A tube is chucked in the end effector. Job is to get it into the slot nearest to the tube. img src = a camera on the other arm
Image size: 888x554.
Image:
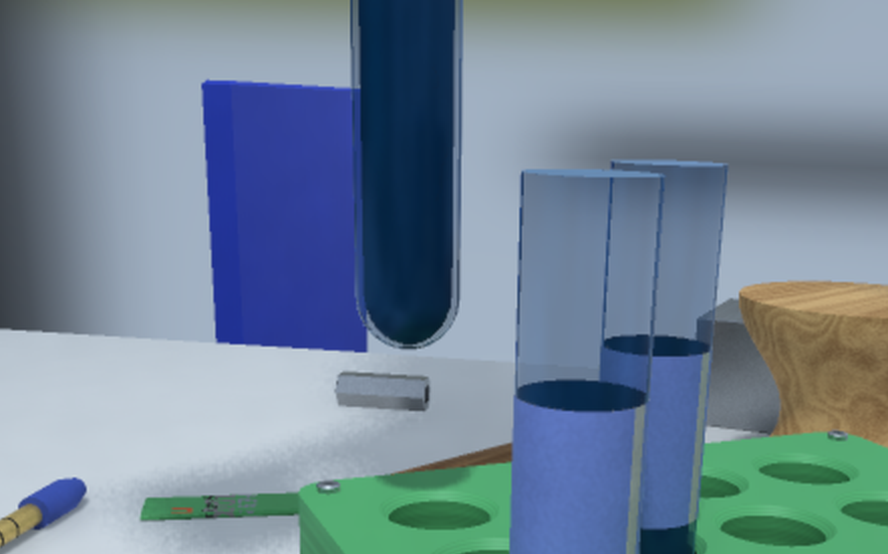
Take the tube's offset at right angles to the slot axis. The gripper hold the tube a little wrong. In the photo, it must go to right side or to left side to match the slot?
Right side

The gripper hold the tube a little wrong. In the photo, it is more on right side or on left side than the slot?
Left side
